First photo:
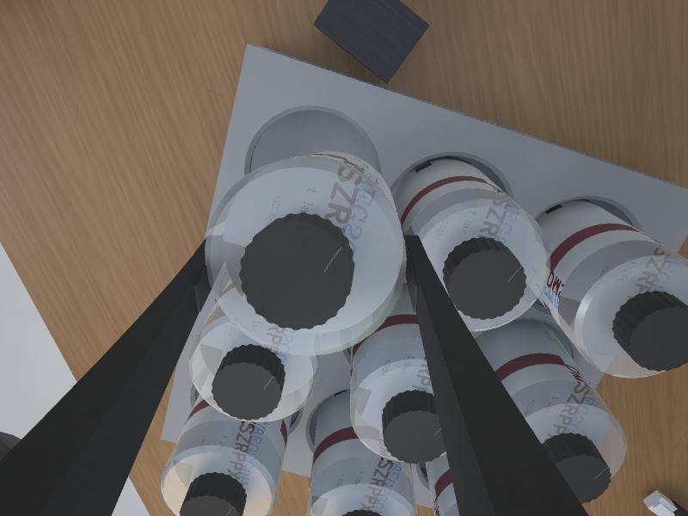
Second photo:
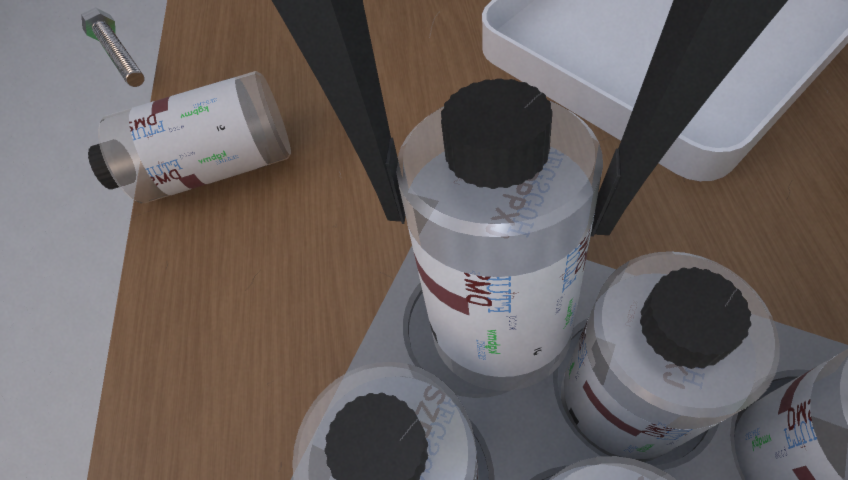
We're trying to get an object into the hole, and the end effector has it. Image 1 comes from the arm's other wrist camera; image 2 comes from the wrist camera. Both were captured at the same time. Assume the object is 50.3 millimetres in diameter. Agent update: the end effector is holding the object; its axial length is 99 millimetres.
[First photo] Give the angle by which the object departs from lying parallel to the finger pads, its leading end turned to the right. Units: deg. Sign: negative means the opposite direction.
4
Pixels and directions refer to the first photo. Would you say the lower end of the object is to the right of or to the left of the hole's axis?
Right
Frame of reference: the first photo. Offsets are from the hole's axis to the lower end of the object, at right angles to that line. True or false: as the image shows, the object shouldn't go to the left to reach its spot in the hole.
False
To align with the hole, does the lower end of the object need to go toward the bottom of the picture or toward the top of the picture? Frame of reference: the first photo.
Up
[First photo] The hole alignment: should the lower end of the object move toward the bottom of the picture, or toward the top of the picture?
Up
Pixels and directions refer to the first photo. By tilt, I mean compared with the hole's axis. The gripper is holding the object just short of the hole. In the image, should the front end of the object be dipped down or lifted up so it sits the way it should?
up
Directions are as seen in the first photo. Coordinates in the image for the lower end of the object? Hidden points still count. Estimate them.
[333, 212]
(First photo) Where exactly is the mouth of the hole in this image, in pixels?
[312, 176]
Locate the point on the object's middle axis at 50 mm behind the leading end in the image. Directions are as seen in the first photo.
[320, 235]
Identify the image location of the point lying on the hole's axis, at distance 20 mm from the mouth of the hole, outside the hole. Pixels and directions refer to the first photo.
[308, 187]
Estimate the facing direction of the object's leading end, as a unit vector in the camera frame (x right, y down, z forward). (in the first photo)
[0.06, -0.23, 0.97]
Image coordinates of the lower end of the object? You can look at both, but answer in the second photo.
[500, 327]
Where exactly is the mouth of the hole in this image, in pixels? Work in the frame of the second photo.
[476, 323]
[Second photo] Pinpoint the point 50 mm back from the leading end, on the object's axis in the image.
[498, 244]
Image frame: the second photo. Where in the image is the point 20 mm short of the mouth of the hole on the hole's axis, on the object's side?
[475, 303]
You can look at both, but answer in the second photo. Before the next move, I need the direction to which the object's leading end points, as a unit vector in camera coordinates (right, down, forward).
[0.12, 0.62, 0.78]
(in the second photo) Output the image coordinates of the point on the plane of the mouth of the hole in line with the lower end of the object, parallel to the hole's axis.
[499, 348]
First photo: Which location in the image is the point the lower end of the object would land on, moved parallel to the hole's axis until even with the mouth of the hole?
[335, 198]
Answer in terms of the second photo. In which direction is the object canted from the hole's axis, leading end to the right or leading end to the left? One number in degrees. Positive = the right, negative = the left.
2
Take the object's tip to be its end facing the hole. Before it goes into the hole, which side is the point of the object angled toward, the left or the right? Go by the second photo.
It's angled toward the right.
